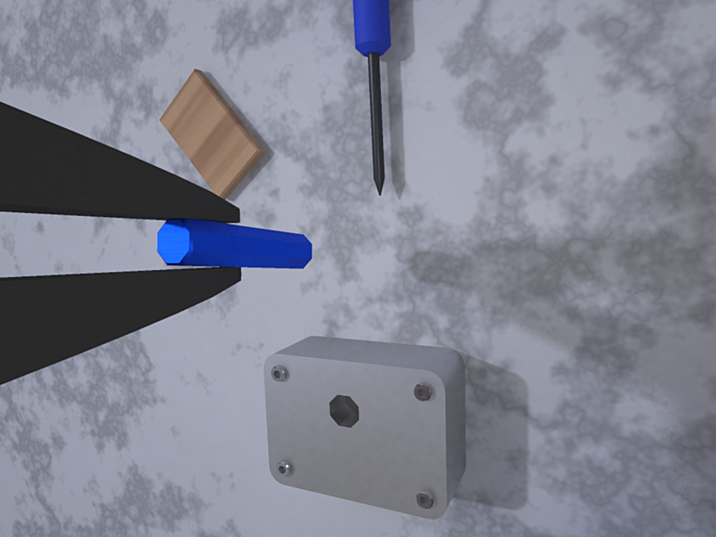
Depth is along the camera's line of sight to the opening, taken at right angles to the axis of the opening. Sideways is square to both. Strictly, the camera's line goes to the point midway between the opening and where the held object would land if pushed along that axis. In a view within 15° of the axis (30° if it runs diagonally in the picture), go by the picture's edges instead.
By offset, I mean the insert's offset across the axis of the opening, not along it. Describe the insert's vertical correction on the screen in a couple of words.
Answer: Move it down
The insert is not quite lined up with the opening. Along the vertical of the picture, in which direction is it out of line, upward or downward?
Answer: Upward
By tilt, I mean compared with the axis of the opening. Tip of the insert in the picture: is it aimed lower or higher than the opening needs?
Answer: lower
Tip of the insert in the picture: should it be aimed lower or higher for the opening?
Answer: higher
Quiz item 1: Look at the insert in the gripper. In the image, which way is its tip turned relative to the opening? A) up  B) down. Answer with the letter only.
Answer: B
